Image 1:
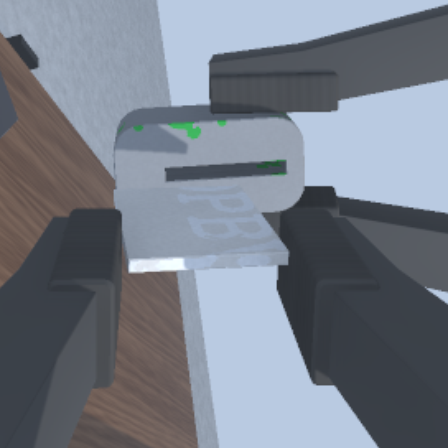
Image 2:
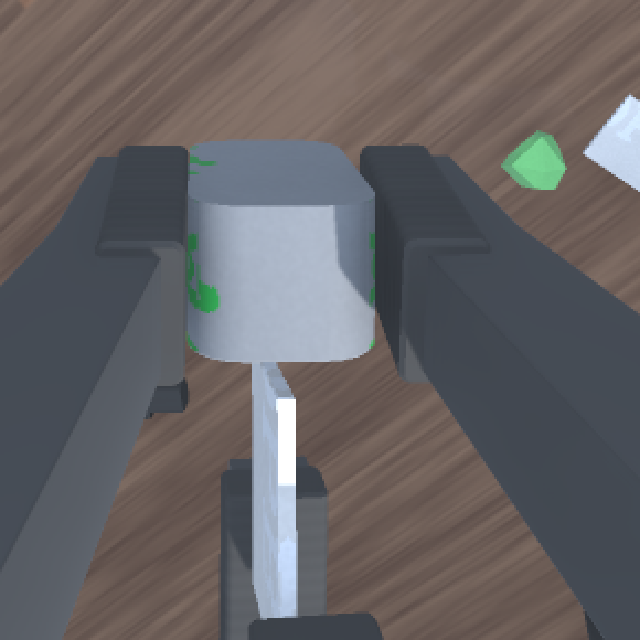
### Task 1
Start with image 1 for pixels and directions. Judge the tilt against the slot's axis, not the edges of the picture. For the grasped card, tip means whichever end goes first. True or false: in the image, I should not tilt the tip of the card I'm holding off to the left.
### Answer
True

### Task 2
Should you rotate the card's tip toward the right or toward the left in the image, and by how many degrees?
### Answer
Toward the right, 6.4°

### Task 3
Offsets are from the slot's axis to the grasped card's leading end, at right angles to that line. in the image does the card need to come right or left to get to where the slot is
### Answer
right

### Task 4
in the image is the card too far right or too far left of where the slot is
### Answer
too far left

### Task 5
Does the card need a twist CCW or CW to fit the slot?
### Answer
It needs a 4.2° twist CCW.

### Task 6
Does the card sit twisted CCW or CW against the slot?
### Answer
It sits twisted 4.2° CW.

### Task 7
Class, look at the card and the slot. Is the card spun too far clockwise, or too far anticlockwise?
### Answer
clockwise
